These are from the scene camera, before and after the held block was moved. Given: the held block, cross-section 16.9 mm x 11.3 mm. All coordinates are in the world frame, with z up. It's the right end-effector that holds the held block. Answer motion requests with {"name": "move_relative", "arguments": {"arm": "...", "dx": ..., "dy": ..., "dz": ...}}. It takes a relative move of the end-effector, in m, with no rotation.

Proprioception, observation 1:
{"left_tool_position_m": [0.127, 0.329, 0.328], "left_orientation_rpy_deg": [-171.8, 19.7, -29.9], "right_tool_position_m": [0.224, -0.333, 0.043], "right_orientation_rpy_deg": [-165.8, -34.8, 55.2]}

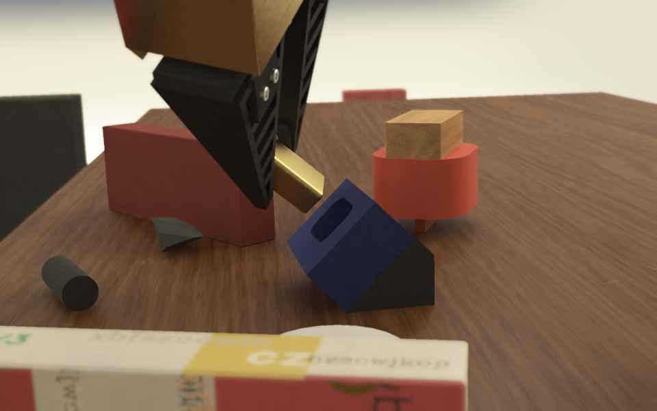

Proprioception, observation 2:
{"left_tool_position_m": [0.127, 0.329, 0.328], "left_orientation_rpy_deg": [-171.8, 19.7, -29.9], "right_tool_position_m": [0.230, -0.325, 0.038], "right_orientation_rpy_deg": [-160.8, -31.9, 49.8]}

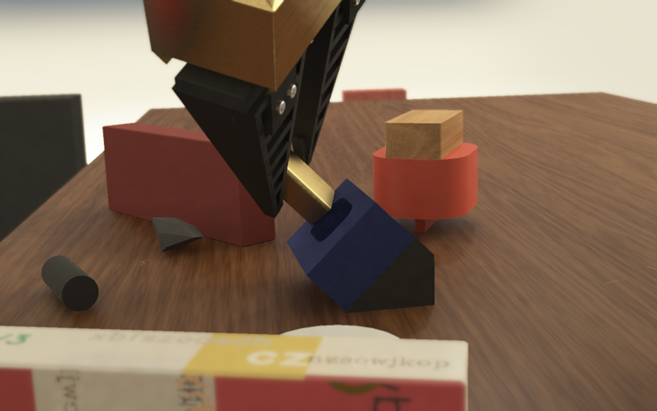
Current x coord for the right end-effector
0.230 m
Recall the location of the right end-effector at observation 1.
[0.224, -0.333, 0.043]
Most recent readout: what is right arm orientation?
[-160.8, -31.9, 49.8]
